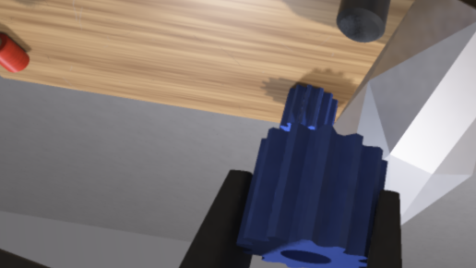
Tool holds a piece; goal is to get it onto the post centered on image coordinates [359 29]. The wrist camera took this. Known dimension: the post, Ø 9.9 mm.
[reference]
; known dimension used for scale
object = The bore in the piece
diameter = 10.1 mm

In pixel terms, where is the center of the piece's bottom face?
[325, 154]

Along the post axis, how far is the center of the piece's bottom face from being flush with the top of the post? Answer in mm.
21.4 mm

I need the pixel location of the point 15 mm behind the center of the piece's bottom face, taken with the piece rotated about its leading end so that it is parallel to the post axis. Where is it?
[310, 221]

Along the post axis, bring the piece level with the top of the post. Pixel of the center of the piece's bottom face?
[343, 70]

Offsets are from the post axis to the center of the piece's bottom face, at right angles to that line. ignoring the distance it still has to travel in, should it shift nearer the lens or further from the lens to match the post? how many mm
nearer the lens, 15.2 mm

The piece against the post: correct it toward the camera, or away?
toward the camera
